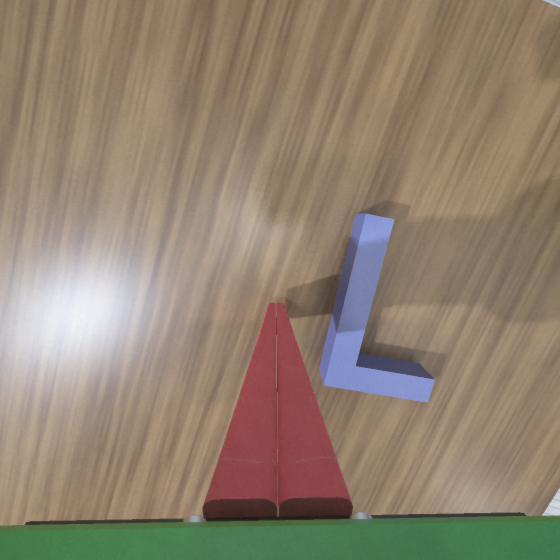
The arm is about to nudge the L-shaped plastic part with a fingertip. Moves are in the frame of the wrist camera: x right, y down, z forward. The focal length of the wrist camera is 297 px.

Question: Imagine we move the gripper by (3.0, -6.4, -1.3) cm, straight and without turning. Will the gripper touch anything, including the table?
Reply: No.

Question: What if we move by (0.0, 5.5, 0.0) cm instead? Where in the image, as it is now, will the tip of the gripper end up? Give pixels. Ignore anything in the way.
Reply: (276, 412)
